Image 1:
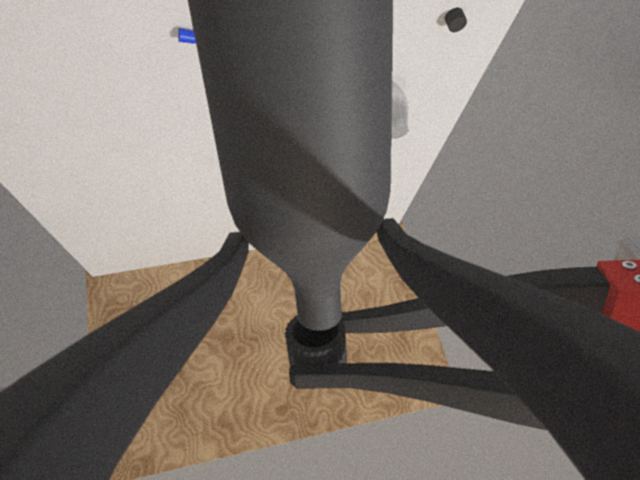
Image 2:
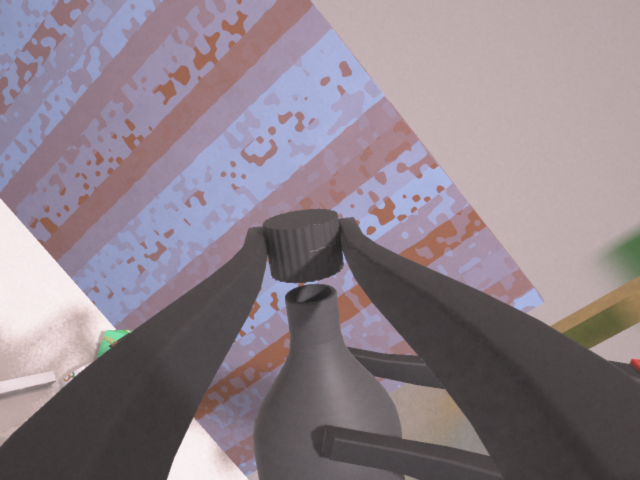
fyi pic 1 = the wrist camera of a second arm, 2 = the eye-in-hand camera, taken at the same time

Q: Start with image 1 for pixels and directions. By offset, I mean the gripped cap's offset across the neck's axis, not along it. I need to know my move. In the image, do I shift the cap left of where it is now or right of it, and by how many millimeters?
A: Right of it, 1.9 mm
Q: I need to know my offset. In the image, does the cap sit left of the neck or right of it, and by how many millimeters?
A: Left of it, 1.9 mm
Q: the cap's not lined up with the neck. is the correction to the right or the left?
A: to the right
